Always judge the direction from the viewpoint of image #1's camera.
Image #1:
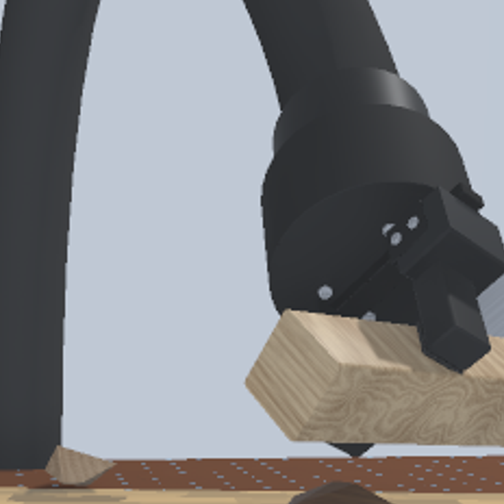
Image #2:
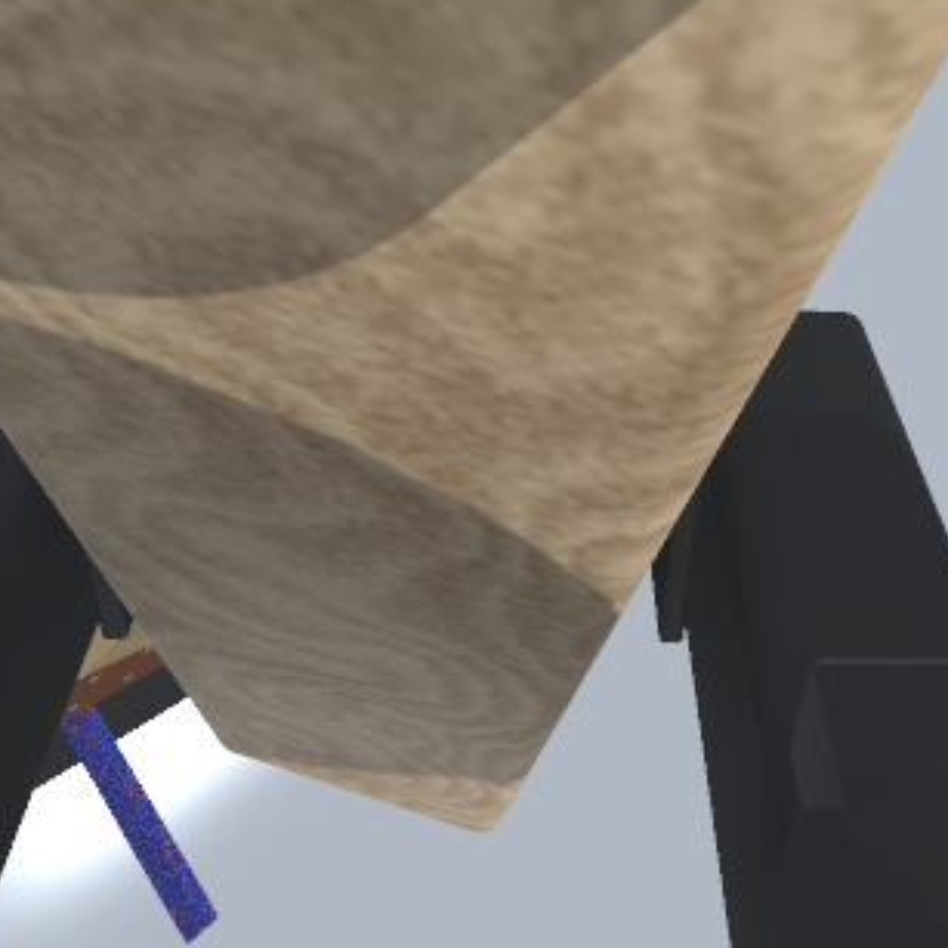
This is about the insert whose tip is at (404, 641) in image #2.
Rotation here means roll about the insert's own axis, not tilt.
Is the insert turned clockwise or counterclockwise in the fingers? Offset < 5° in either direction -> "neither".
Counterclockwise
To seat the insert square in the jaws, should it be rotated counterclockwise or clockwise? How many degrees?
Clockwise, 16°
